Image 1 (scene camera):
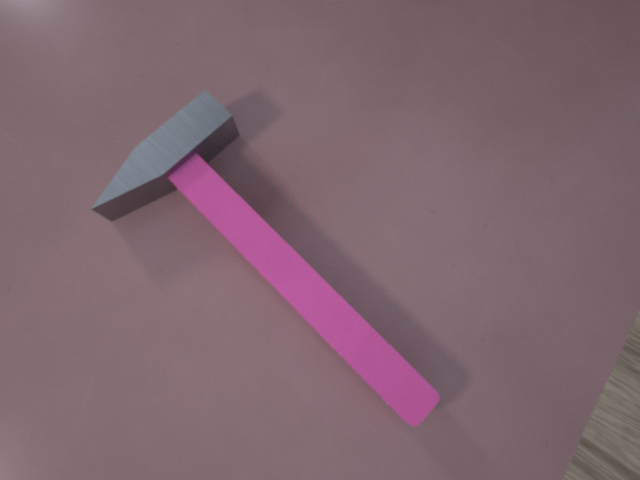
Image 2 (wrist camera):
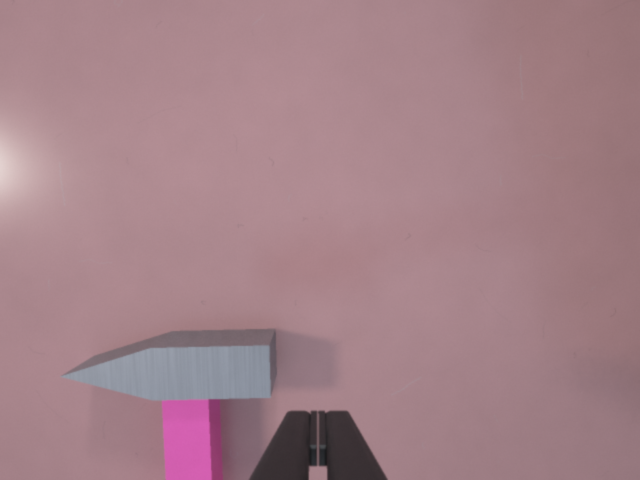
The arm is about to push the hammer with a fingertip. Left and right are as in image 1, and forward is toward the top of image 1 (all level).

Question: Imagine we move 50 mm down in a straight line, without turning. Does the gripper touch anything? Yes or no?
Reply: No
